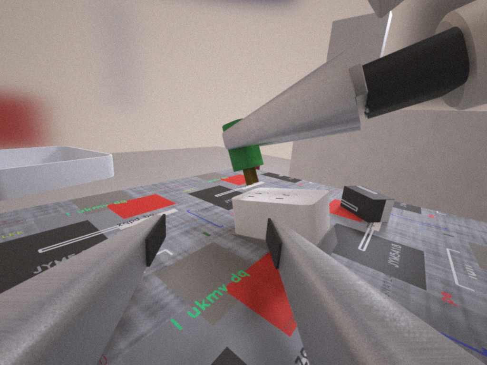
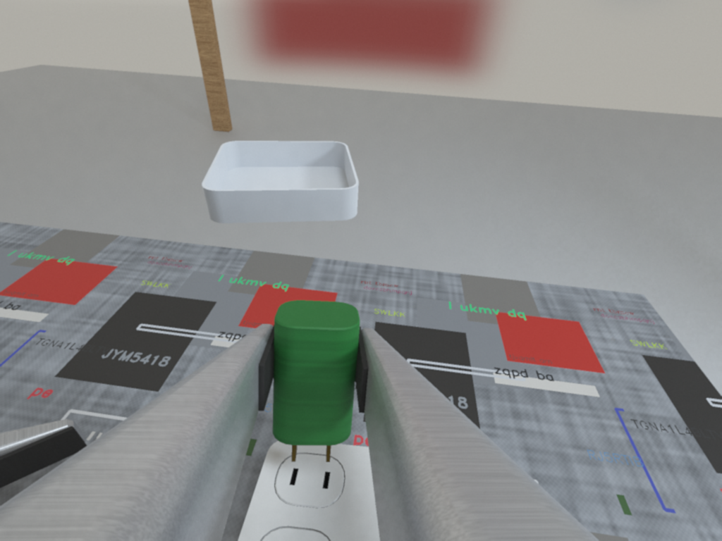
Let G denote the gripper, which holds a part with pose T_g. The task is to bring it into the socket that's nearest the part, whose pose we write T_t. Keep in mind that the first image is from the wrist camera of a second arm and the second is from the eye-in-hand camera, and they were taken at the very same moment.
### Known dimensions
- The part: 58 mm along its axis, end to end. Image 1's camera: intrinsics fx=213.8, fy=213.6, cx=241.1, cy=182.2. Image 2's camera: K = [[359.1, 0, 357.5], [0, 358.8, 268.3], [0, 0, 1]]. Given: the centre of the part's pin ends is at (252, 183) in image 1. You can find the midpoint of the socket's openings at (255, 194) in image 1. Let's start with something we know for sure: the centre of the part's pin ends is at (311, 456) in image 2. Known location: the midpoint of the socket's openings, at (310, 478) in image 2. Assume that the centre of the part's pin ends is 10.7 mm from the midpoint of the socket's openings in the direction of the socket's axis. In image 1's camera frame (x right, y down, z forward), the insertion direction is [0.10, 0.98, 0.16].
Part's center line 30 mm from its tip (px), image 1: (245, 152)
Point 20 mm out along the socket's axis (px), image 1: (253, 174)
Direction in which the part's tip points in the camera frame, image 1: [0.25, 0.97, 0.04]
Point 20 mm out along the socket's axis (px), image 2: (310, 442)
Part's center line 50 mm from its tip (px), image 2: (317, 335)
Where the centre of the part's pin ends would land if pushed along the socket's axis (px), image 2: (311, 474)
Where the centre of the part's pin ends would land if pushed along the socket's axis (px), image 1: (253, 194)
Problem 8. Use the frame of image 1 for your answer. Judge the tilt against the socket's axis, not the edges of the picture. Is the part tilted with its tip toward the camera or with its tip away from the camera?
It's tilted 6° with its tip toward the camera.
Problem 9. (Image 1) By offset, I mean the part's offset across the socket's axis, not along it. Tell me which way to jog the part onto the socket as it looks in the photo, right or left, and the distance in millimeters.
Right, 1.2 millimeters
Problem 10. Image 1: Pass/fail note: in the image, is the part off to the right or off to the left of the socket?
Off to the left
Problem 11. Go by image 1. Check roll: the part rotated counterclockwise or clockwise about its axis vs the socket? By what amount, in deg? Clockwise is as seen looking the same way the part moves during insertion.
Counterclockwise, 7 degrees
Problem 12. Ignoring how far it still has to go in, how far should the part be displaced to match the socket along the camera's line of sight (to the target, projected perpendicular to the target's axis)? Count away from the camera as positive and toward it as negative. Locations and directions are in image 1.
-0.8 mm
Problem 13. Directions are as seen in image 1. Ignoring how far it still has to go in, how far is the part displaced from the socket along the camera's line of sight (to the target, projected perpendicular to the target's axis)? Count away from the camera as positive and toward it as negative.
+0.8 mm
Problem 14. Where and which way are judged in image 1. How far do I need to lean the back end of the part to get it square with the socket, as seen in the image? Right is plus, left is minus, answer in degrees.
9°
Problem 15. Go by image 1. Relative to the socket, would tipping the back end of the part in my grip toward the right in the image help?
Yes
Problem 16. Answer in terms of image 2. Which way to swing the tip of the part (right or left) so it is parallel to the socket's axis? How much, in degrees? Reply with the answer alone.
Right, 2 degrees
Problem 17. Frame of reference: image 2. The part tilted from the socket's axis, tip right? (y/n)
No
